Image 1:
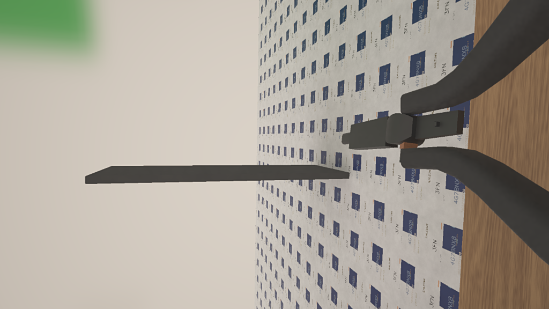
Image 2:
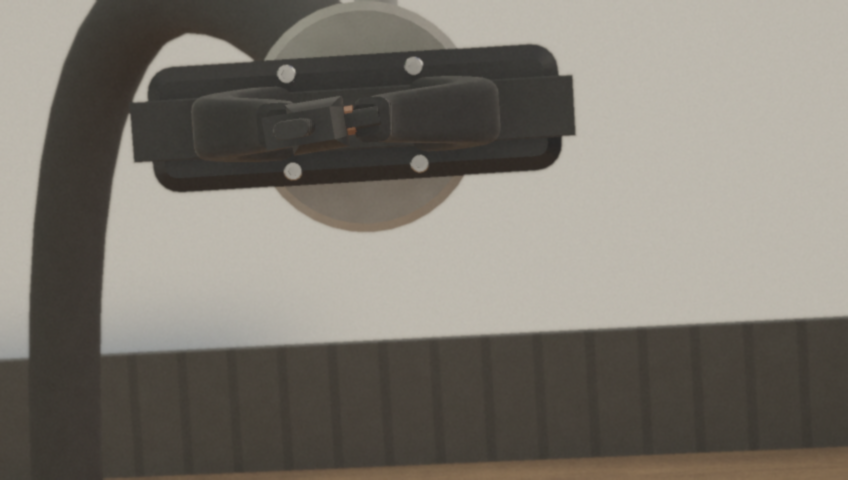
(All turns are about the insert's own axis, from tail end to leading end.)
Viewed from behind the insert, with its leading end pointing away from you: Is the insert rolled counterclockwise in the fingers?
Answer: no
